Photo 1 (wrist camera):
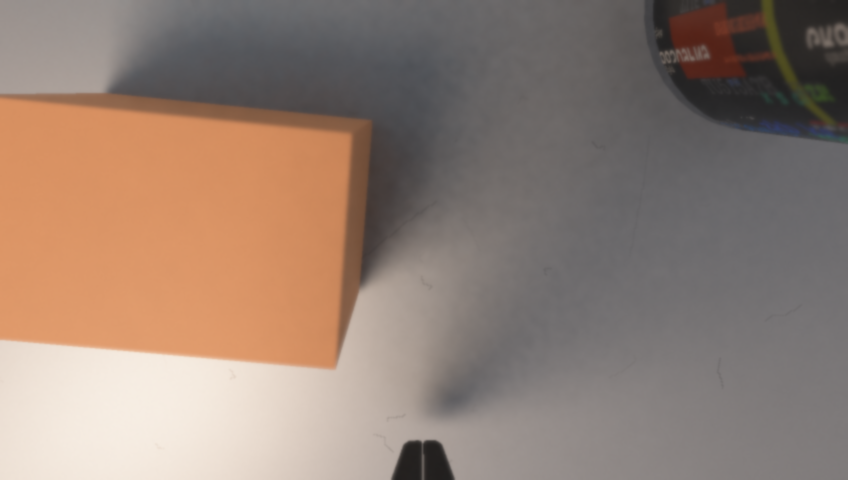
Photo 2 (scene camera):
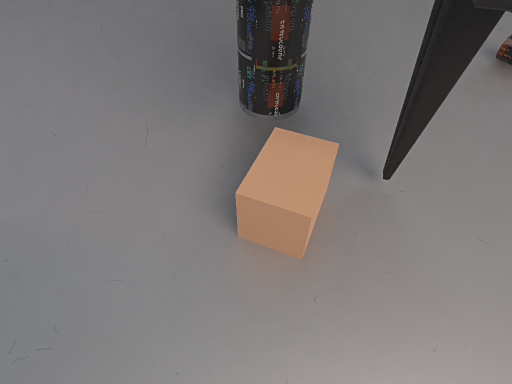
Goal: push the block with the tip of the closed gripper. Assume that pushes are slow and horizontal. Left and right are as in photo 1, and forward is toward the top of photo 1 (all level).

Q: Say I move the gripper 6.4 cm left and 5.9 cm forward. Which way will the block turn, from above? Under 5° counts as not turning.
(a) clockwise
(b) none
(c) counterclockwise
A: a
